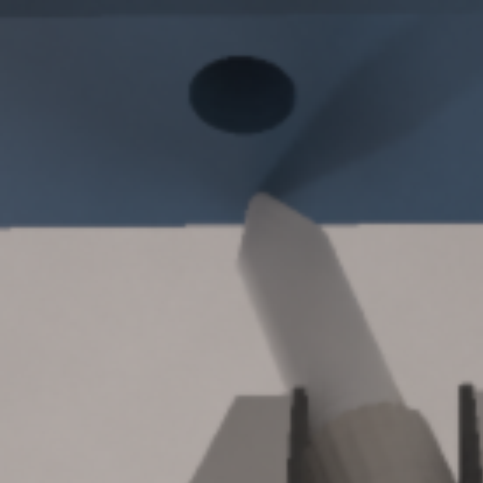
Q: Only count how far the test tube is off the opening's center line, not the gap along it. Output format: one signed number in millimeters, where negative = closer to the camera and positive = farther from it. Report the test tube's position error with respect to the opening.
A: 12.7
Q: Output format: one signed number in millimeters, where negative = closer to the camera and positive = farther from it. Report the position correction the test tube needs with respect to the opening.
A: -12.7
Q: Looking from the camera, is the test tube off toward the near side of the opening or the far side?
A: Far side
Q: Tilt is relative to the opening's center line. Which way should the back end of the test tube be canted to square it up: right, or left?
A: It should be canted left.
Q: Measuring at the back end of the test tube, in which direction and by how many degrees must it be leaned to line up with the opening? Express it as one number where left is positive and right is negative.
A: +16°
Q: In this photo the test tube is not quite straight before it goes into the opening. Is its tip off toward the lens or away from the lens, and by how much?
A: Away from the lens, 8°
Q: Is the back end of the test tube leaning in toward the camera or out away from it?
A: toward
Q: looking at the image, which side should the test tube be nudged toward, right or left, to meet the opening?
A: left
